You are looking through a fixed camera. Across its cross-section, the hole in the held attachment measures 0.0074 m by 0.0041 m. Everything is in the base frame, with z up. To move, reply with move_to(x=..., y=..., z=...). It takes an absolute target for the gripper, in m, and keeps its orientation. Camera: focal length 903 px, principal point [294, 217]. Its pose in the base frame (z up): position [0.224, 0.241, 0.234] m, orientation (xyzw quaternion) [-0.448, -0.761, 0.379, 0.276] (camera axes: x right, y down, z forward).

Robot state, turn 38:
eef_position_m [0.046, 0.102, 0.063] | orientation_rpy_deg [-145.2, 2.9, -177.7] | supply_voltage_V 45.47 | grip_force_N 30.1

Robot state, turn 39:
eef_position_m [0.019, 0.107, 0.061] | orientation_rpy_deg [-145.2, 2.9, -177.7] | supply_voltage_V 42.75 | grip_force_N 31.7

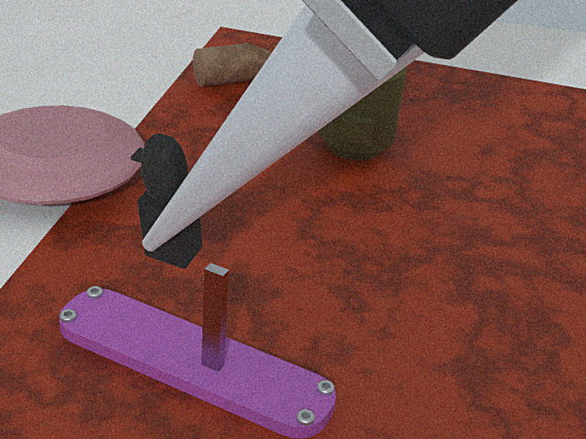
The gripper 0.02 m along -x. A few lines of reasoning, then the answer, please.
Now at [0.019, 0.107, 0.061]
Move by [-0.020, 0.000, 0.000]
x: 0.019 - 0.020 = -0.001
y: 0.107 + 0.000 = 0.107
z: 0.061 + 0.000 = 0.061
=> move_to(x=-0.001, y=0.107, z=0.061)
